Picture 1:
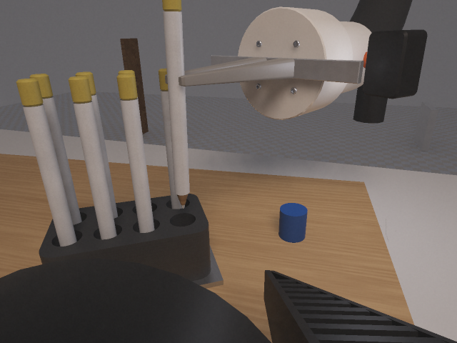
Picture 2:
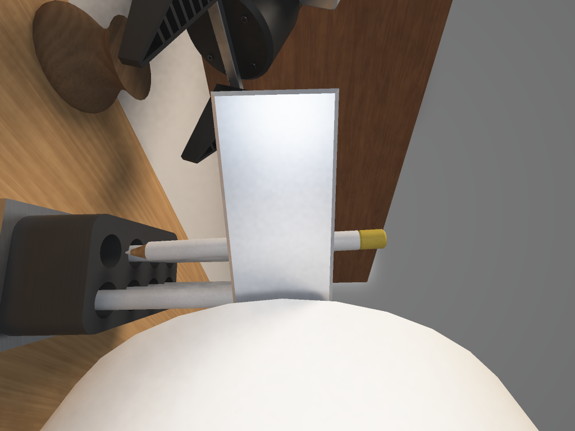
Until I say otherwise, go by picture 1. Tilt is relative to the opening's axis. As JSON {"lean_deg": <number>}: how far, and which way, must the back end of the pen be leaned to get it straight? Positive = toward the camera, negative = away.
{"lean_deg": -2}
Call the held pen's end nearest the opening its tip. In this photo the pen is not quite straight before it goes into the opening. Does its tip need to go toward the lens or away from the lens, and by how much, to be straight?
Toward the lens, 2°
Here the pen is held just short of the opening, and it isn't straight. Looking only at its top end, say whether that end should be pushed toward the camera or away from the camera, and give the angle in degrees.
Away from the camera, 2°
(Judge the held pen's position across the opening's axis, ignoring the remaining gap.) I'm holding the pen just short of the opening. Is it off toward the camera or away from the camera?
It's off away from the camera.
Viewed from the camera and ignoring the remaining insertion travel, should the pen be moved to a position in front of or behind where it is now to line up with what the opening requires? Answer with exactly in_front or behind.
in_front
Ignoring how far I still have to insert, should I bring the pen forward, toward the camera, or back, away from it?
I should bring it forward.
